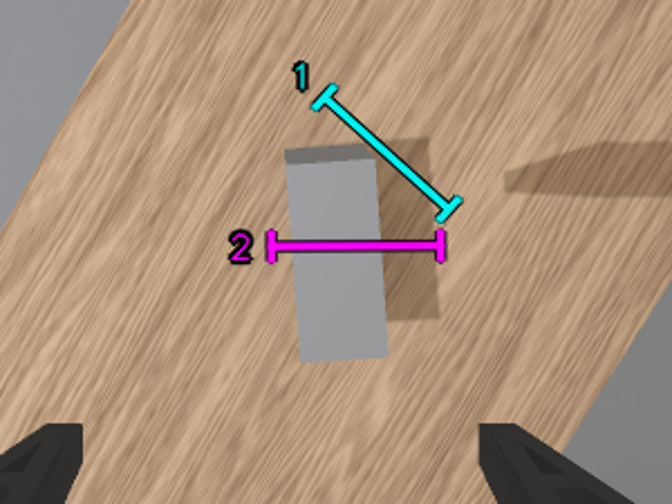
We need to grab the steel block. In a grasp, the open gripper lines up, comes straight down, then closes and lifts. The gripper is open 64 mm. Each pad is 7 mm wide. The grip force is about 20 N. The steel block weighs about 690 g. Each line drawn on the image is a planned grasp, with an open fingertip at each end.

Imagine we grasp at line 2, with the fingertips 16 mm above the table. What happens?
It's held firmly, and lifts cleanly.
